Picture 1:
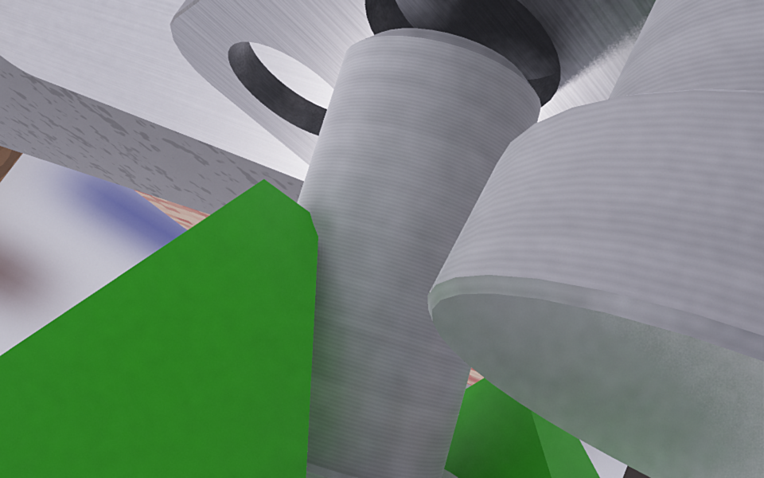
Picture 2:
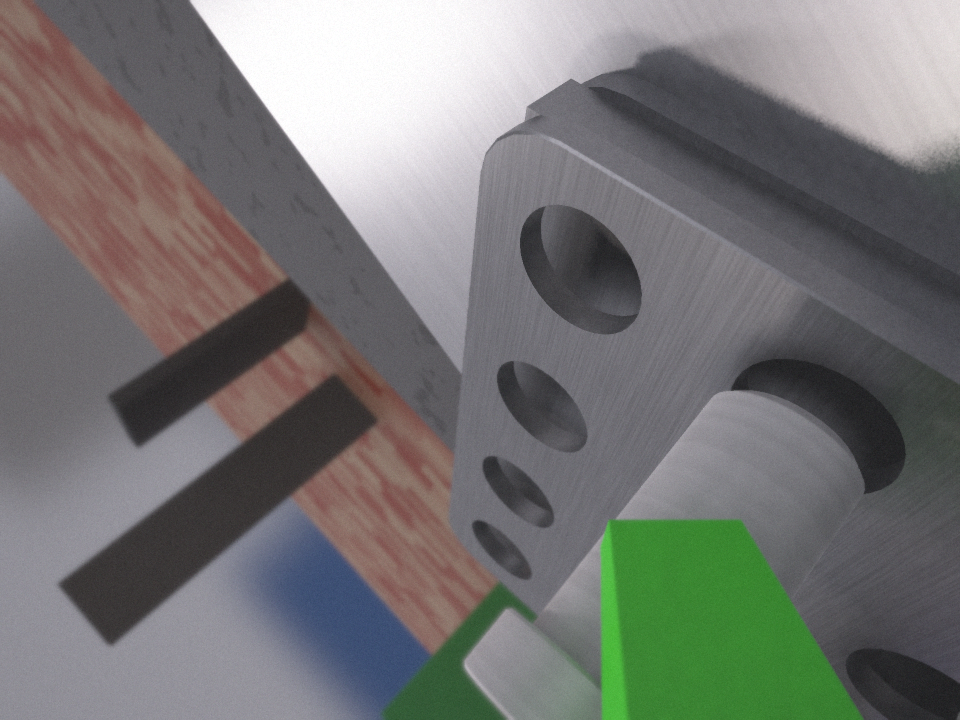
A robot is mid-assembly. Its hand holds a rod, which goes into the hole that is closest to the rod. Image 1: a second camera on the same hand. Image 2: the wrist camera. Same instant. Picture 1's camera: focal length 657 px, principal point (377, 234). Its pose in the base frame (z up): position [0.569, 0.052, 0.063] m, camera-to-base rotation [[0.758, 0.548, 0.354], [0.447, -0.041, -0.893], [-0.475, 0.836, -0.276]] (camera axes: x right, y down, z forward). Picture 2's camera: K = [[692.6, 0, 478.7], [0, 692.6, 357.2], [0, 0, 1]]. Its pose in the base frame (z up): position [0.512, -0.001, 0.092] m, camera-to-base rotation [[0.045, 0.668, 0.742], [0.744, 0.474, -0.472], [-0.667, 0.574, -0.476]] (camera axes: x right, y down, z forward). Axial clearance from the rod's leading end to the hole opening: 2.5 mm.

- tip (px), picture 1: (445, 72)
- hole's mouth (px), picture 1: (458, 46)
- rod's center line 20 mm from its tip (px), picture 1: (394, 243)
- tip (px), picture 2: (789, 437)
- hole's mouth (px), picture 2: (810, 428)
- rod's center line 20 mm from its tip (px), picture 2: (704, 550)
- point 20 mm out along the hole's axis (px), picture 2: (738, 530)
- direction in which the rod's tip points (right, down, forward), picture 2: [0.66, -0.71, 0.26]
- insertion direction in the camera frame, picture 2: [0.67, -0.57, 0.48]
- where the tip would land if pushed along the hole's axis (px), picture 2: (797, 425)
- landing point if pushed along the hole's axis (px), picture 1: (455, 55)
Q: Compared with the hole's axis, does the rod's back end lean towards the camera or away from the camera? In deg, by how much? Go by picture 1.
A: 7° away
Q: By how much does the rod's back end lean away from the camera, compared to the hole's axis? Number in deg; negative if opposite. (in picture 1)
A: 7
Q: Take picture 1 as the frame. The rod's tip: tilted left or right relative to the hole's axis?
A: left
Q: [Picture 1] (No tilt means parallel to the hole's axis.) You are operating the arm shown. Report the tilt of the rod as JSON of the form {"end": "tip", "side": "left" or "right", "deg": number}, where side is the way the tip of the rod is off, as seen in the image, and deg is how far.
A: {"end": "tip", "side": "left", "deg": 13}
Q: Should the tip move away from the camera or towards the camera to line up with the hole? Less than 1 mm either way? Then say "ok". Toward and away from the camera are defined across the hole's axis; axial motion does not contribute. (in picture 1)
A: towards
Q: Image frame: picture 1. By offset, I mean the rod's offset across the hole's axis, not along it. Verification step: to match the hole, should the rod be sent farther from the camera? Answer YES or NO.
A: NO
